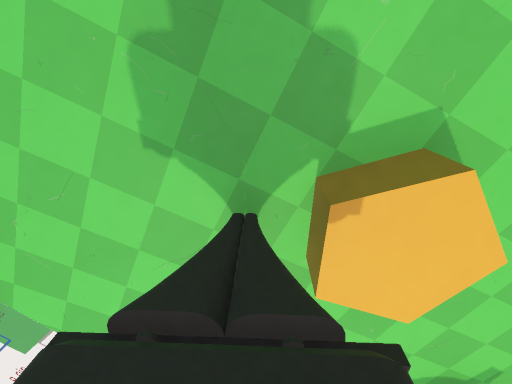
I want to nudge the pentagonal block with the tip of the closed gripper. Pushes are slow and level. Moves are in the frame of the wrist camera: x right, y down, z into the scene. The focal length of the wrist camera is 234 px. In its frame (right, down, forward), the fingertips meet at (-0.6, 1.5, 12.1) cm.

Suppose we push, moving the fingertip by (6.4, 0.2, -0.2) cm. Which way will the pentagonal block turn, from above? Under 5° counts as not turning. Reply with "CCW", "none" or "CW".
none
